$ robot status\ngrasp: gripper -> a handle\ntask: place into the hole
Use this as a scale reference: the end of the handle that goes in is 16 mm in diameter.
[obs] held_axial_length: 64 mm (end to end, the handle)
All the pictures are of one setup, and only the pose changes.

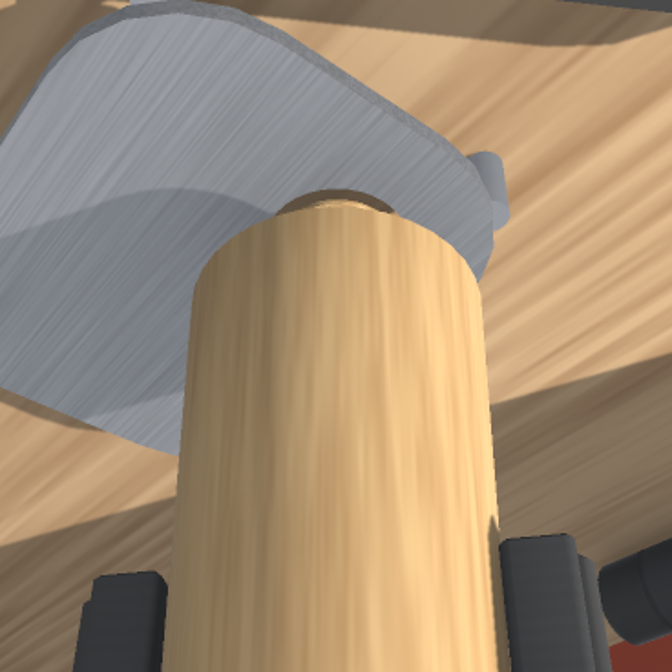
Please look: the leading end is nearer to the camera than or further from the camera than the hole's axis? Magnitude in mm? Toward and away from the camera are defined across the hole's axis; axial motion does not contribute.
0.0 mm
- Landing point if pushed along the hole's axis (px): [336, 245]

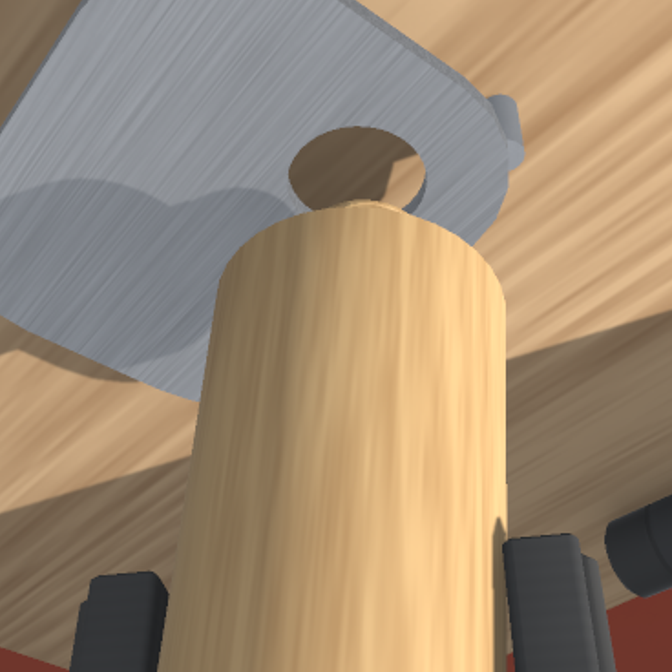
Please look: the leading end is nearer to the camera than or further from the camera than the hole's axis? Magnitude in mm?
1.8 mm further
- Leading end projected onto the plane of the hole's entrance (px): [364, 194]

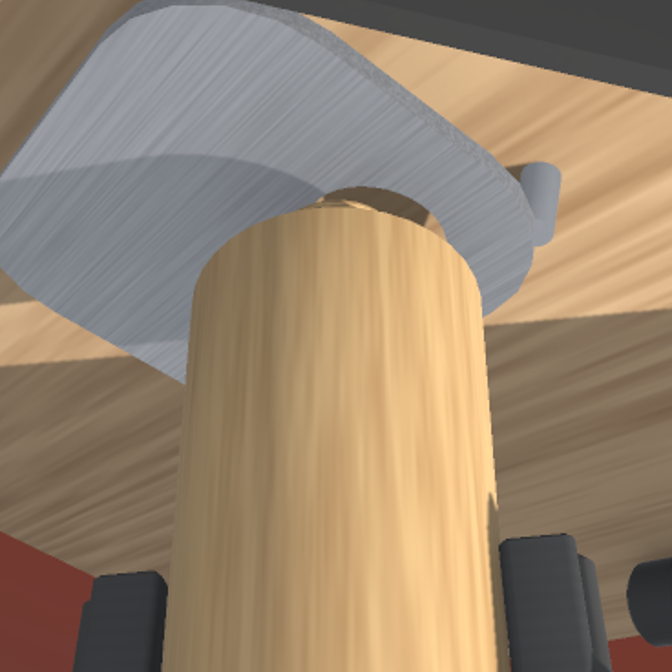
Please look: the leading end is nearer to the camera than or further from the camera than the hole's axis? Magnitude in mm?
1.1 mm further
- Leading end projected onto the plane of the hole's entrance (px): [339, 234]

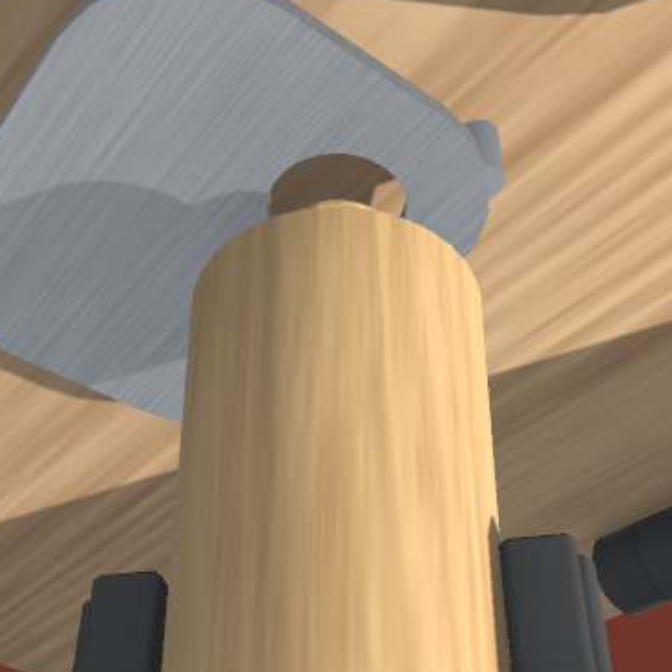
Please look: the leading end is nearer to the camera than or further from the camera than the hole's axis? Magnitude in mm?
0.0 mm
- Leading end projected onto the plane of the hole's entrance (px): [336, 209]

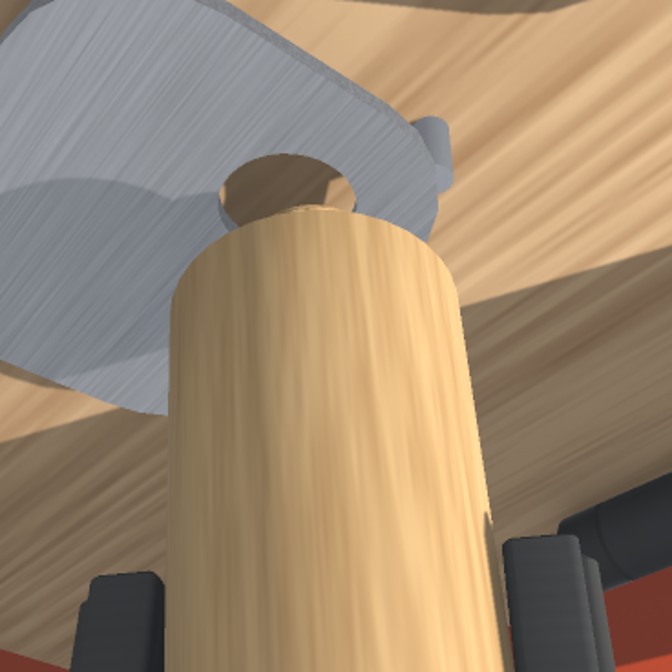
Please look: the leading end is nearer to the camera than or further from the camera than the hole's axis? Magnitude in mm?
0.3 mm nearer
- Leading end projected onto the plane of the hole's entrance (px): [310, 206]
